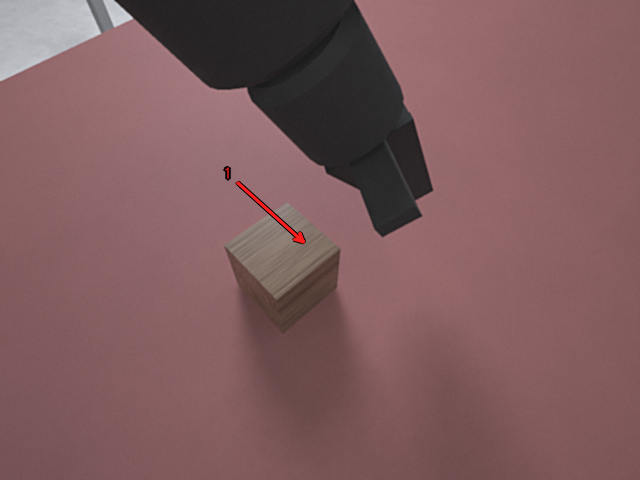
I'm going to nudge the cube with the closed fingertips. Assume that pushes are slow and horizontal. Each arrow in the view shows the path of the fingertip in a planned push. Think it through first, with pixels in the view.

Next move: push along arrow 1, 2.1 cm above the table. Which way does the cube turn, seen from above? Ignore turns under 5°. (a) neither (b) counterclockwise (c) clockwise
Center of mass: (285, 268)
Path: (238, 183) to (303, 241)
Looking along the push, its line passes 1.4 cm left of the center of mass.
Pushing on the left turns it clockwise.
Answer: c
